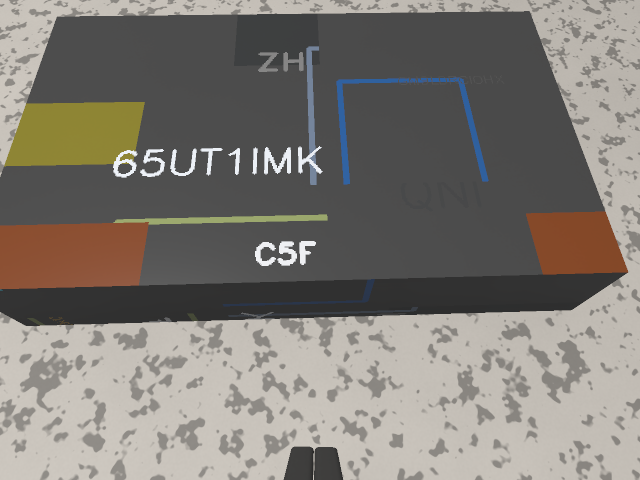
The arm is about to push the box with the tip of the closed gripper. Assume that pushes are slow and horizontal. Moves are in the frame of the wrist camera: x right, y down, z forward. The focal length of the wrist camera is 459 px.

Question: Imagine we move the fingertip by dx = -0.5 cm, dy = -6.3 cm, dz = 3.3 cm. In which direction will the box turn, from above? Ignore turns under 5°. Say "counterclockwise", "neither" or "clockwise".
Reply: neither
